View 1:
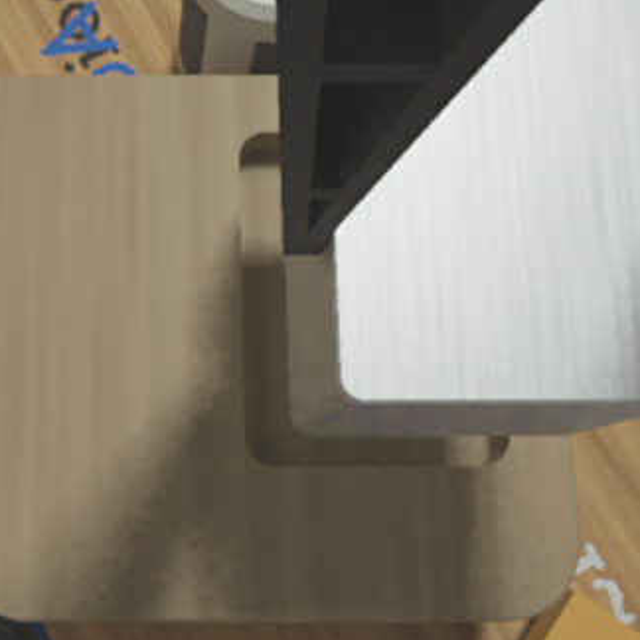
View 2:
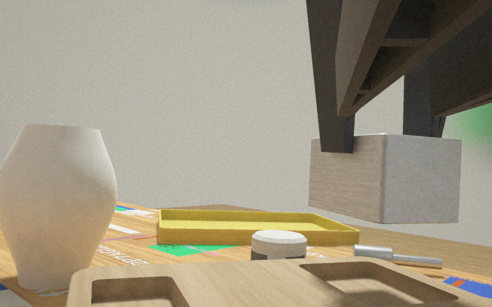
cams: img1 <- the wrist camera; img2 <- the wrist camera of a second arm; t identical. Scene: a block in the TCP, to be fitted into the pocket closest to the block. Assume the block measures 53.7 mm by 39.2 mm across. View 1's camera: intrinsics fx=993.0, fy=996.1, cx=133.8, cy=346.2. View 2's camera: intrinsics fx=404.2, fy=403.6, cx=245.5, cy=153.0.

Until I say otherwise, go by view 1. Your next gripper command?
It's lined up and straight, so slide it straight in.
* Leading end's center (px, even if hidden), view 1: [424, 245]
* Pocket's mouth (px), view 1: [370, 293]
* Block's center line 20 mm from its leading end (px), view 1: [471, 196]
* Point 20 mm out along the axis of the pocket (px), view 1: [401, 260]
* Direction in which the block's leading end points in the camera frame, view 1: [0.00, 0.19, 0.98]
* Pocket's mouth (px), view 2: [370, 279]
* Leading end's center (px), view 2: [375, 213]
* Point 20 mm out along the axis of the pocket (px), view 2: [372, 233]
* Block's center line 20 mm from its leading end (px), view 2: [377, 168]
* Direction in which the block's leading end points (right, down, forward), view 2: [-0.05, 1.00, -0.02]
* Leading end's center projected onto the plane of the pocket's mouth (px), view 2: [372, 279]
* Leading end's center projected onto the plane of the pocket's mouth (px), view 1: [375, 294]
